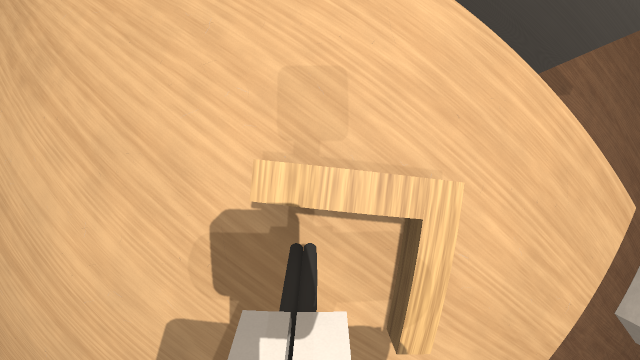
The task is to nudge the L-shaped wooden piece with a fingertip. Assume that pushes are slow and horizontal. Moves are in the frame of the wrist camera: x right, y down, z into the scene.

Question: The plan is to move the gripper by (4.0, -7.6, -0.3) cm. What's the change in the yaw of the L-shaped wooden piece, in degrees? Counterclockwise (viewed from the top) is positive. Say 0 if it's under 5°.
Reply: -51

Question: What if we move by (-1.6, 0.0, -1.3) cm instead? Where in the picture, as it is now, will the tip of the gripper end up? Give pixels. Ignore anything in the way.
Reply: (268, 267)
